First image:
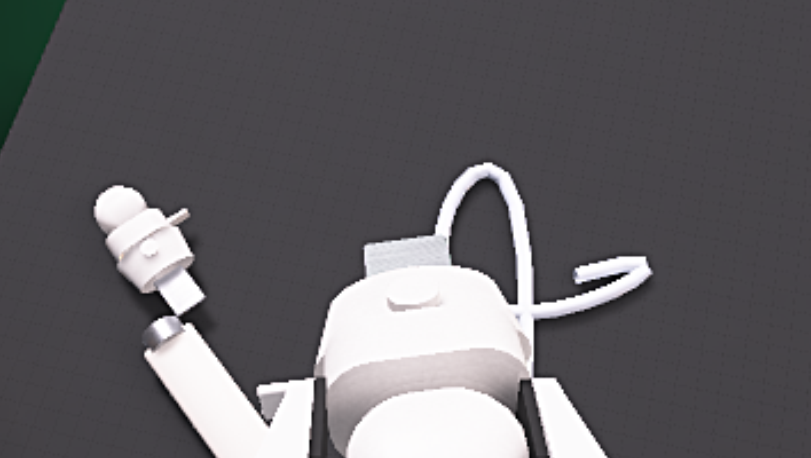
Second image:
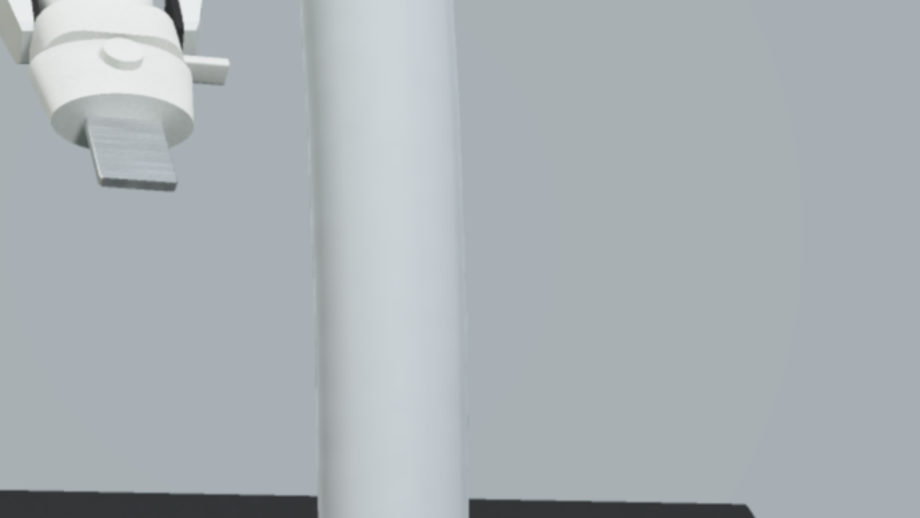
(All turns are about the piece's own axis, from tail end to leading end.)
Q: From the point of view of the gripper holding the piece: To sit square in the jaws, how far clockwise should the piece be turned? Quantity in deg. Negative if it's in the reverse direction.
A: 7.4
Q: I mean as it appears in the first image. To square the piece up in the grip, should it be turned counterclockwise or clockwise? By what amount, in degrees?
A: clockwise, 7.4°
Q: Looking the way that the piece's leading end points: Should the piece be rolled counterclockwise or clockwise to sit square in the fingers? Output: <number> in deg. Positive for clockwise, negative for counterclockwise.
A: 7.4
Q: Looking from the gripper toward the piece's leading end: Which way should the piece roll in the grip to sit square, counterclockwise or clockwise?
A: clockwise
